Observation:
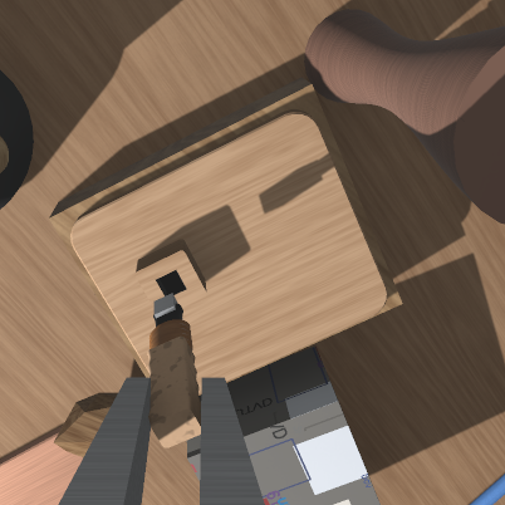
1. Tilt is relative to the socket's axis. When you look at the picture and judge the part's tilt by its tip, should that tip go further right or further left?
The tip should go further right.
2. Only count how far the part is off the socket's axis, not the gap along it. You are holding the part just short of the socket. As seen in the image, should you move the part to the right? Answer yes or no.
Yes
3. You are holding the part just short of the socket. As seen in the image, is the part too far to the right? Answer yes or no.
No
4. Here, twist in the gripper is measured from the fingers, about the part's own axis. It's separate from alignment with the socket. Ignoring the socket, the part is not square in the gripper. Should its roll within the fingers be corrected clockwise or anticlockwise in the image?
Clockwise
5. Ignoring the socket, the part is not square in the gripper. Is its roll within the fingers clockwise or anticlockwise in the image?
Anticlockwise
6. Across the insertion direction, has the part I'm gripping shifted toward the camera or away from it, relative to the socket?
It has shifted away from the camera.
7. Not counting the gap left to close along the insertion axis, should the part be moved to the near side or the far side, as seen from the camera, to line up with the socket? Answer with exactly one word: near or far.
near
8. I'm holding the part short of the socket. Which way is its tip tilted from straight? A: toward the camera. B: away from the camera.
A
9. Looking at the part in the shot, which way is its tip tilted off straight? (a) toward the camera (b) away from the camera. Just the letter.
a
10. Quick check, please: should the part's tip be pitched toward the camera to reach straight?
No
